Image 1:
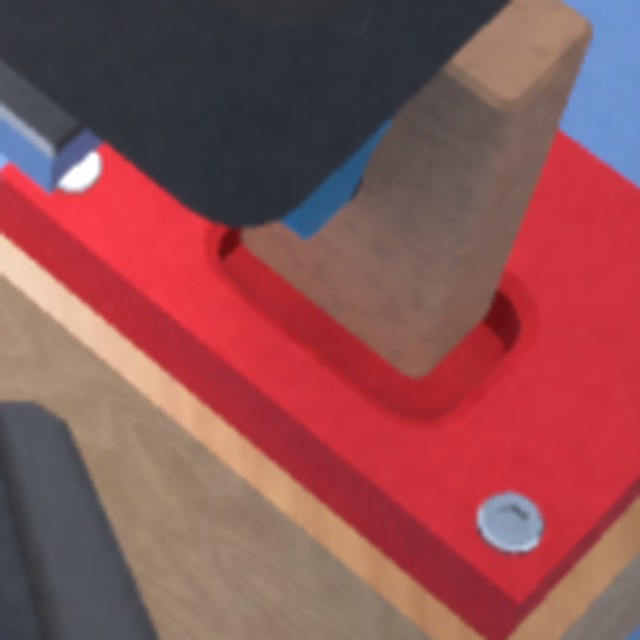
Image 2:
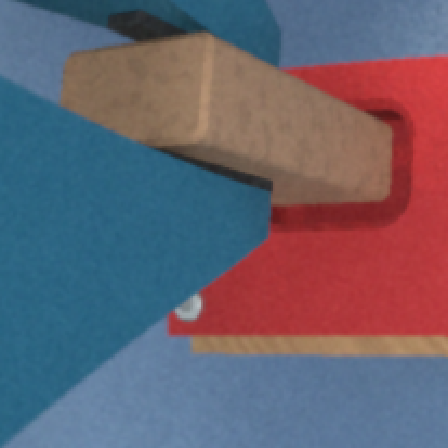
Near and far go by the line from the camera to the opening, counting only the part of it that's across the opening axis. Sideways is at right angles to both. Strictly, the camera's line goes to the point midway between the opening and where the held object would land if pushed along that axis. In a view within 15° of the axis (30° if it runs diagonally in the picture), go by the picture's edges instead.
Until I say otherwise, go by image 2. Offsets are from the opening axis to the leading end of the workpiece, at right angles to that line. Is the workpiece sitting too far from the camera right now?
No

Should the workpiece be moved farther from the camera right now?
Yes
